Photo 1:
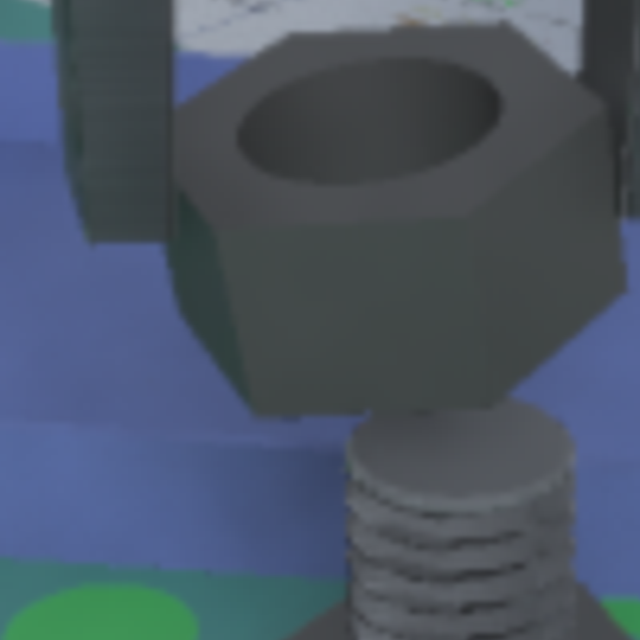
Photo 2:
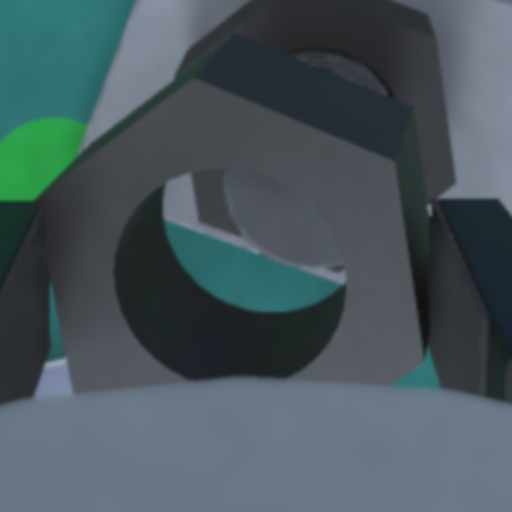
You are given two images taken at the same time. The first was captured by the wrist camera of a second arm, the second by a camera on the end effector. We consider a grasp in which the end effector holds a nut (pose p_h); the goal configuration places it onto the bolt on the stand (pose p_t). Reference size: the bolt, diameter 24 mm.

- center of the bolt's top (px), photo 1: (460, 442)
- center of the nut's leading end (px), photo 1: (402, 304)
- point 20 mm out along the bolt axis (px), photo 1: (460, 263)
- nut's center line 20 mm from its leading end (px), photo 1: (370, 122)
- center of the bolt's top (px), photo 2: (314, 184)
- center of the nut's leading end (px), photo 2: (266, 213)
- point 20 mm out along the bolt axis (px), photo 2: (312, 233)
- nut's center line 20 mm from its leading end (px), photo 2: (230, 279)
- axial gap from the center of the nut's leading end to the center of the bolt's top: 15.7 mm
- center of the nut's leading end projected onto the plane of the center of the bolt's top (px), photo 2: (271, 176)
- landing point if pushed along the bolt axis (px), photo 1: (404, 444)

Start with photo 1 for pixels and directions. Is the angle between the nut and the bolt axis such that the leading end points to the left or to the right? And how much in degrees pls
right, 8°

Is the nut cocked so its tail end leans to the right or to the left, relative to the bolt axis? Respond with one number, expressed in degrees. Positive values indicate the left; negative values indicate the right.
8

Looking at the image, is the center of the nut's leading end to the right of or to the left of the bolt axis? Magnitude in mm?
left, 5.6 mm

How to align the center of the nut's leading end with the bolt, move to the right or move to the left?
right

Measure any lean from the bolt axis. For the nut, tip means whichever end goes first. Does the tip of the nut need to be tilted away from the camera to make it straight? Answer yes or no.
no
